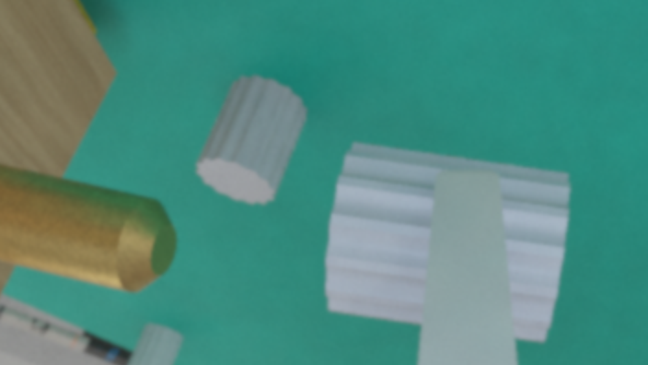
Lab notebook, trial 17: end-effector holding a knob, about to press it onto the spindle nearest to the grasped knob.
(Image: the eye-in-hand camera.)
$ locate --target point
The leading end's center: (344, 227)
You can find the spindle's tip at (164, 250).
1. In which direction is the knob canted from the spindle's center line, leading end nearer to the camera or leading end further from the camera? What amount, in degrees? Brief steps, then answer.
If it were straight, the knob would be seen about 75° from end-on
It's seen about 81° from end-on
Its tail end leans 81 - 75 = 6° further from the camera, so its leading end points nearer to the camera
So: 6° nearer

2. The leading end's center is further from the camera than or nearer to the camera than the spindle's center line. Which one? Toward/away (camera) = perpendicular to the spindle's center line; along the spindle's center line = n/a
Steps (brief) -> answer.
Leading end at (344, 227), spindle at (164, 250)
Gap along the axis ≈ 13.1 mm
Pushed straight on, it lands at (217, 199)
Its miss has a component of 39.9 px further from the camera
Scale that way ≈ 4.7 px/mm
Offset = 39.9 / 4.7 = 8.5 mm
So: Further

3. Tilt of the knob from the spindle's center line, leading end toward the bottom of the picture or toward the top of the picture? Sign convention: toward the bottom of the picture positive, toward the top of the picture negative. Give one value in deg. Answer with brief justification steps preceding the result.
Leading end at (344, 227)
20 mm back along its center line: (550, 257)
If it were straight, that would be at (547, 273)
The difference has a component of 16.6 px toward the top of the picture
At about 10.56 px/mm, that's 16.6 / 10.56 = 1.6 mm
Its tail end leans asin(1.6 / 20) = 5° that way, so its leading end points toward the bottom of the picture
So: 5

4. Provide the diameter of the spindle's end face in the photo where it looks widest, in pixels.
52

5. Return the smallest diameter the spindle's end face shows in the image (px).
24

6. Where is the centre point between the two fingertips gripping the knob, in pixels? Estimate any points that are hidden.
(467, 227)

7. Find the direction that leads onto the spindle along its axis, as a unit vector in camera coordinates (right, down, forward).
[-0.97, -0.22, 0.11]

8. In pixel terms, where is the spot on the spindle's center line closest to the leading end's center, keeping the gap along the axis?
(304, 282)
